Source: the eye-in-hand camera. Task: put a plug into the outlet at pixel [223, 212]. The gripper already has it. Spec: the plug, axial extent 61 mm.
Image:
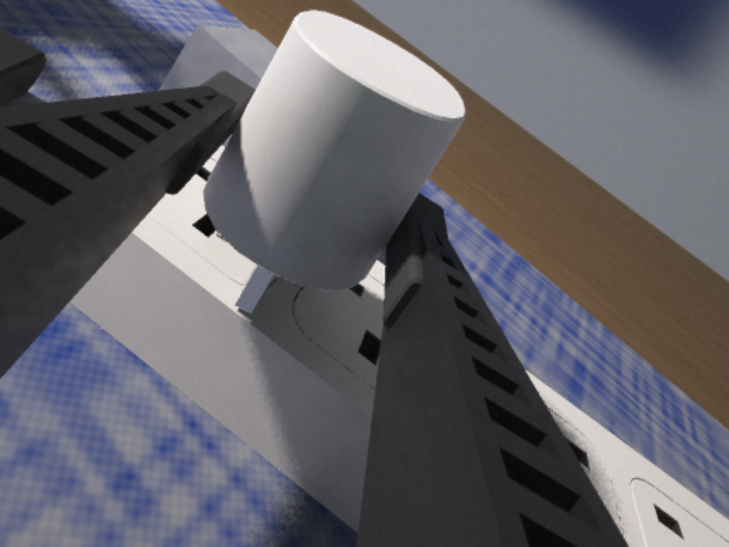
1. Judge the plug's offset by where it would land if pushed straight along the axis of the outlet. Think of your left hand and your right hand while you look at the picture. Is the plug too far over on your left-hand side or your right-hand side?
It's too far over on the right-hand side.
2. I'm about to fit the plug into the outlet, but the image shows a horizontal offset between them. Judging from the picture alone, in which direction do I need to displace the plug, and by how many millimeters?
Left, 15.9 mm.
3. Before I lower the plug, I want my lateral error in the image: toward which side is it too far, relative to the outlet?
The right.
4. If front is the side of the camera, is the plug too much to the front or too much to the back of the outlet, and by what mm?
Too much to the front, 16.9 mm.
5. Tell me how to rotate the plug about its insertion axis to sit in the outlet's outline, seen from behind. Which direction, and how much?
Clockwise, 10 degrees
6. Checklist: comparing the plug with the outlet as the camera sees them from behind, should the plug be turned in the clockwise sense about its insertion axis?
Yes
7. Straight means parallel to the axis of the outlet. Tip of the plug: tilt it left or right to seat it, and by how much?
Left by 3°
